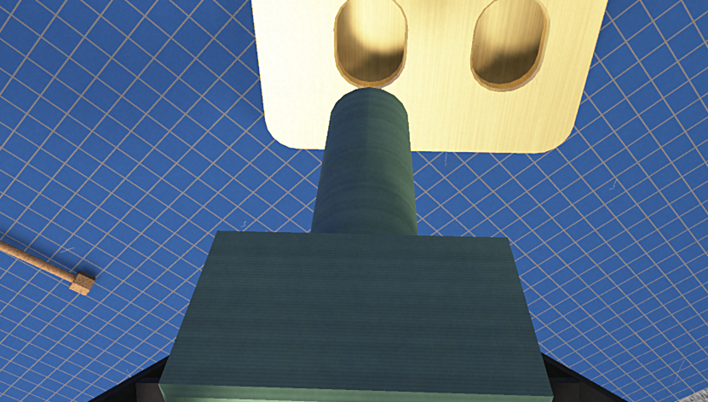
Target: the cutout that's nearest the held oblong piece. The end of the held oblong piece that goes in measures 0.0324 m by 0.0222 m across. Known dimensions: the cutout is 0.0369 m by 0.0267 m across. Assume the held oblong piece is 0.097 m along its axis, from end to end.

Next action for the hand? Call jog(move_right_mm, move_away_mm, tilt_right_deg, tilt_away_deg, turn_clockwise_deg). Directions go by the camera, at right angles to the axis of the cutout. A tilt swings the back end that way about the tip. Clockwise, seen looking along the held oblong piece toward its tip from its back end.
jog(-0.9, -1.5, 0, 0, 0)

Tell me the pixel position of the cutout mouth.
[370, 43]

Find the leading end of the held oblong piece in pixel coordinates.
[368, 140]

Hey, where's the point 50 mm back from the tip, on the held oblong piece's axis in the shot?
[363, 261]

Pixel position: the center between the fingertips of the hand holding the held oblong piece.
[357, 356]

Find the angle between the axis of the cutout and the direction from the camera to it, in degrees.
20°

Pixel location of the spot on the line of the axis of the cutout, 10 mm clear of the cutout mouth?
[370, 53]

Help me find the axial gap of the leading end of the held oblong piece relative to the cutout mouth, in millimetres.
72 mm

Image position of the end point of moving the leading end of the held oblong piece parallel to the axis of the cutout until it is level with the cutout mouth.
[372, 47]

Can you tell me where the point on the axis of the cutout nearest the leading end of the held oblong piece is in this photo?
[365, 135]
